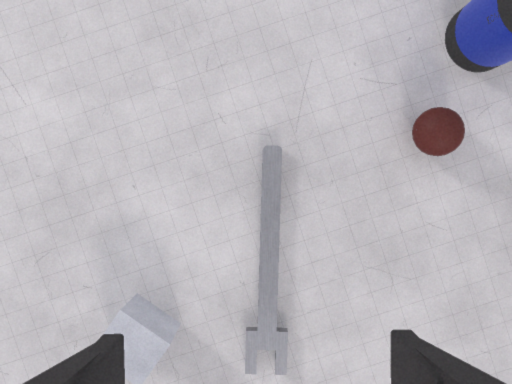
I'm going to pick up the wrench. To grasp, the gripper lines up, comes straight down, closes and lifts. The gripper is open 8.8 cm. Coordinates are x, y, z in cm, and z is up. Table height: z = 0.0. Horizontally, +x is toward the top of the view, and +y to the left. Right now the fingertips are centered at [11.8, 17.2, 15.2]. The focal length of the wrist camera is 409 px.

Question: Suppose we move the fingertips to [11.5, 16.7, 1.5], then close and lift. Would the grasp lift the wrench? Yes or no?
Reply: No

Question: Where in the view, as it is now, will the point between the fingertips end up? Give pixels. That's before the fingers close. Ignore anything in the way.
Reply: [264, 274]
